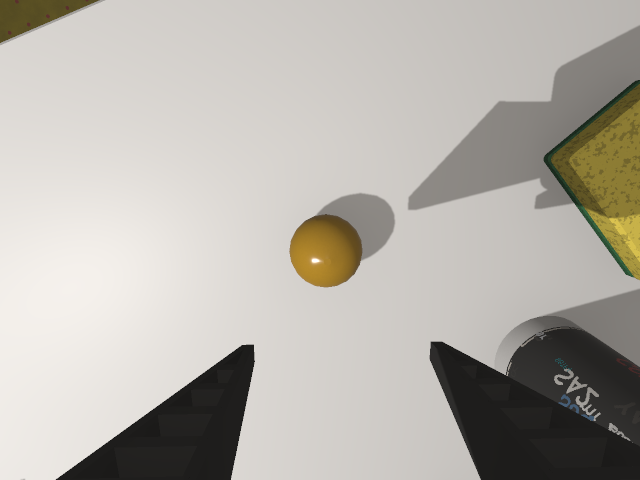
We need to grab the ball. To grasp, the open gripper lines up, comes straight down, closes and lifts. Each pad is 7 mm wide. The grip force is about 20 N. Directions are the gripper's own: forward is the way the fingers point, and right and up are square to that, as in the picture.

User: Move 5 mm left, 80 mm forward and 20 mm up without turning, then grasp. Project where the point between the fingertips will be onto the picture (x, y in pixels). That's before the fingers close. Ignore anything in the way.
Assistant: (322, 240)

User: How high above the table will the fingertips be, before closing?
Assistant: 20 mm

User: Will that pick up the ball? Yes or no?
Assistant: Yes

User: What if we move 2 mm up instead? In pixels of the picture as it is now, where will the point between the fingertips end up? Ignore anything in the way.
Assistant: (342, 347)

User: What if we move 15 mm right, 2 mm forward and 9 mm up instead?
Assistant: (383, 326)

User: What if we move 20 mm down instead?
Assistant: (342, 400)

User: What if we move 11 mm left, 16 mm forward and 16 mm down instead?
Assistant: (312, 366)
